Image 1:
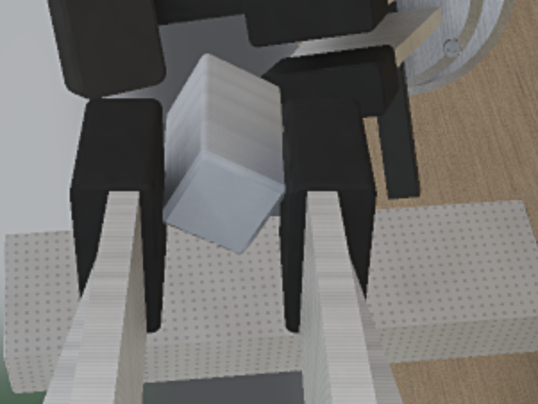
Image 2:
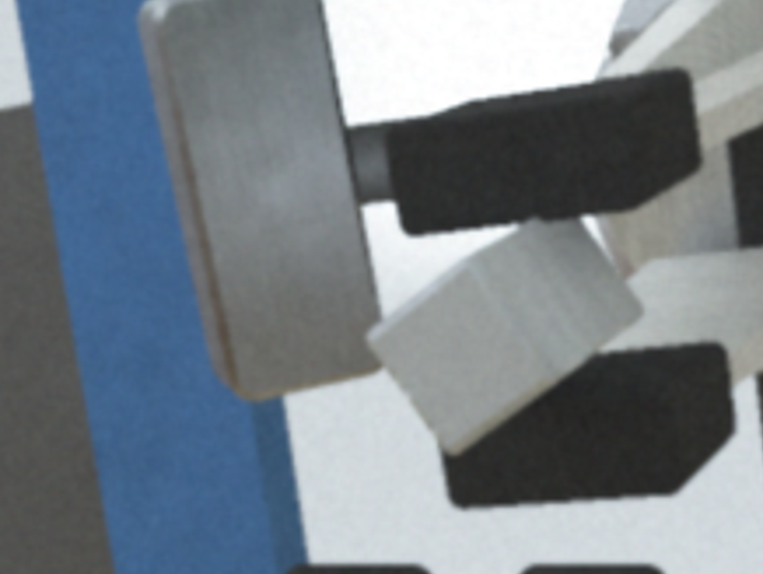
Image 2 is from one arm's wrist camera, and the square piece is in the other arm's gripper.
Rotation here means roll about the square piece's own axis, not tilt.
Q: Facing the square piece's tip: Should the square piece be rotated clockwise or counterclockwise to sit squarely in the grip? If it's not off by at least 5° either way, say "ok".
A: Clockwise

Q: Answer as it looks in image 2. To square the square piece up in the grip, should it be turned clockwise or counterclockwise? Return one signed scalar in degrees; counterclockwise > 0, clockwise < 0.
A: -28

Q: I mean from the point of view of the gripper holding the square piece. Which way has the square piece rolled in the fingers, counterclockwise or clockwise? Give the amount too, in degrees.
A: 28° clockwise
